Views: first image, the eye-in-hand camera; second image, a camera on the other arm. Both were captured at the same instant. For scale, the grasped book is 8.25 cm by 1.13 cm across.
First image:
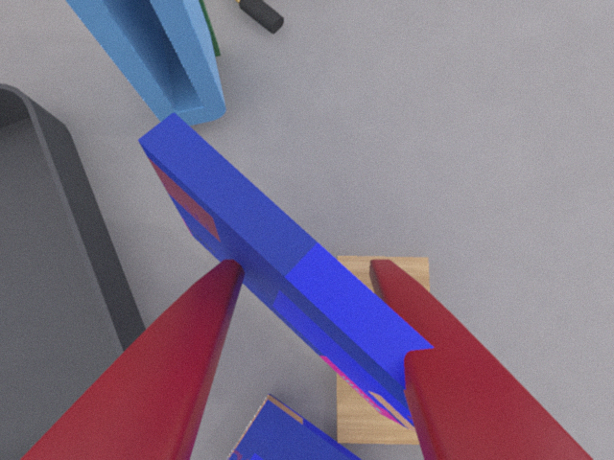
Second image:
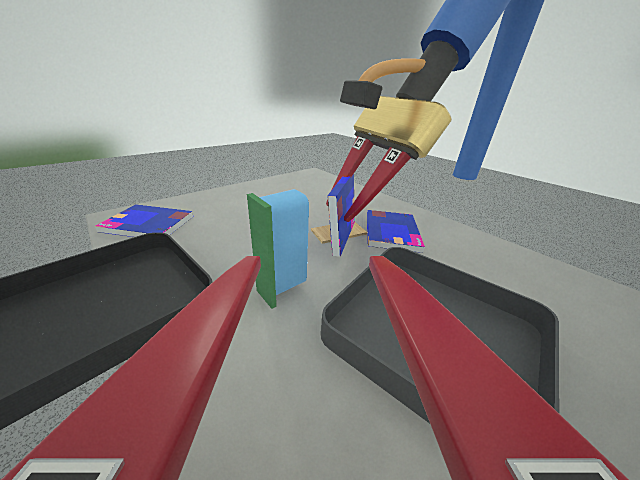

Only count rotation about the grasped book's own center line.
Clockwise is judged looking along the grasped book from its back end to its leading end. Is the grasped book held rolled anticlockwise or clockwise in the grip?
clockwise

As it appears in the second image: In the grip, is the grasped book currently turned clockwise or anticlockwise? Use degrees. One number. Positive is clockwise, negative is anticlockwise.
-10.8

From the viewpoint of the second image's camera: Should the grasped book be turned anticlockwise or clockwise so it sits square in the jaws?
clockwise

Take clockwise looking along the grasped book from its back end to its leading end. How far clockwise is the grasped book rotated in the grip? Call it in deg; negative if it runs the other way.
10.8
